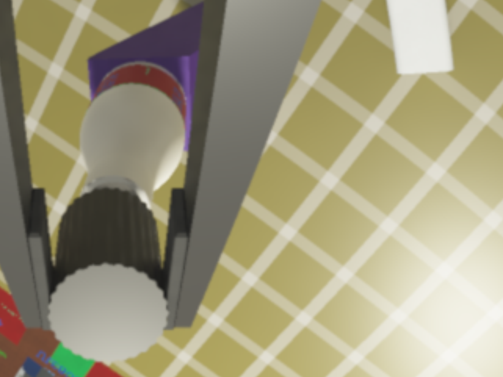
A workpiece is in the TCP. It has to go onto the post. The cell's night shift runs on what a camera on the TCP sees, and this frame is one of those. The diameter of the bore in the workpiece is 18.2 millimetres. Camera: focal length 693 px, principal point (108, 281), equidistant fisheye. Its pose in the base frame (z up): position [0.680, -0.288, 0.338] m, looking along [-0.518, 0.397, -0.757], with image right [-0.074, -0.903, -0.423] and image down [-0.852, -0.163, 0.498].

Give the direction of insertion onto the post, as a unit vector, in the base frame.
[0.00, 0.31, -0.95]
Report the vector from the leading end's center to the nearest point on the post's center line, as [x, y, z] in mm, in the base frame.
[0.0, 0.0, 0.0]
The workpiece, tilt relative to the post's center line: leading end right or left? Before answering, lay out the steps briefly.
Leading end at (108, 232)
30 mm back along its center line: (108, 310)
If it were straight, that would be at (88, 308)
The difference has a component of 19.3 px right
At about 5.5 px/mm, that's 19.3 / 5.5 = 3.5 mm
Its tail end leans asin(3.5 / 30) = 7° that way, so its leading end points left
=> left
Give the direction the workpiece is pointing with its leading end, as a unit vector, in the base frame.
[0.02, 0.42, -0.91]
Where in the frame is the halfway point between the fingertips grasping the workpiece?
(108, 308)
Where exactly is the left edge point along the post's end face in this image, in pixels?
(78, 200)
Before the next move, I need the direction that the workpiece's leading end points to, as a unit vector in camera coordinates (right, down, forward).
[0.00, -0.54, 0.84]
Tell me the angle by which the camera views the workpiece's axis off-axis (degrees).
28°
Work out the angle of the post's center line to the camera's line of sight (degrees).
27°
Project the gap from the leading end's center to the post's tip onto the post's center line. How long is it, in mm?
11.4 mm
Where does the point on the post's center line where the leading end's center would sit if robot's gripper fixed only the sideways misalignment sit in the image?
(108, 232)
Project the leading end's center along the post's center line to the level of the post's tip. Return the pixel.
(113, 209)
